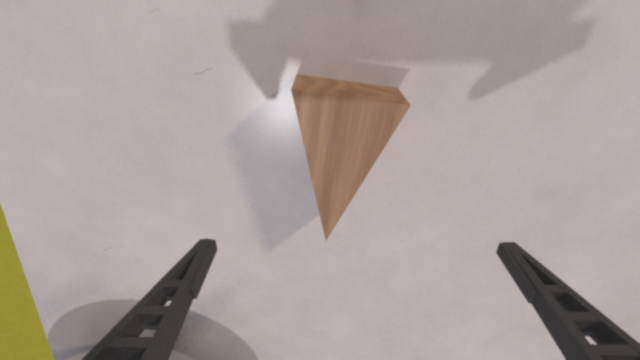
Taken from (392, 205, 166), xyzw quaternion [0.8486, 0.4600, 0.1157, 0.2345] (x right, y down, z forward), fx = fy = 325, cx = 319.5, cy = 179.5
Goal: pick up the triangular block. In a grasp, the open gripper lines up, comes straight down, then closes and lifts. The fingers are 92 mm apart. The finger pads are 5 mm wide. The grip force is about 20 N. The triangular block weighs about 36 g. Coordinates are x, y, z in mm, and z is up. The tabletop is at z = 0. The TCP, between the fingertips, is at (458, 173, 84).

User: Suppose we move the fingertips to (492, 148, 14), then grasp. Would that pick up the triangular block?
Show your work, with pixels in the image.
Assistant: Open fingertips: (259, 217) and (417, 219)
Their height above the table: 14 mm
Way in: clear.
The fingers overlap it by 16 mm from their tips.
Width at the pads: 2 mm
Once gripped, the pads press on it about 20° from head-on.
Weight: about 36 g
Center of mass: (340, 141), 50 mm horizontally from the middle of where it's gripped
The pads can hold that.
Answer: Yes.

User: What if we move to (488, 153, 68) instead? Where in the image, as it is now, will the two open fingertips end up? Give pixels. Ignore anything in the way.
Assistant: (239, 283) and (454, 285)

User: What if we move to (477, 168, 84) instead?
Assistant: (242, 283) and (498, 286)

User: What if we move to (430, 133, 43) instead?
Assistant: (134, 176) and (342, 177)

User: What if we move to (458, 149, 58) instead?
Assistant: (192, 225) and (411, 228)

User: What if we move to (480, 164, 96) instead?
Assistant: (229, 320) and (504, 324)

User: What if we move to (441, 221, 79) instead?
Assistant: (306, 124) and (639, 125)

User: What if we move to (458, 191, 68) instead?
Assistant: (266, 193) and (524, 195)
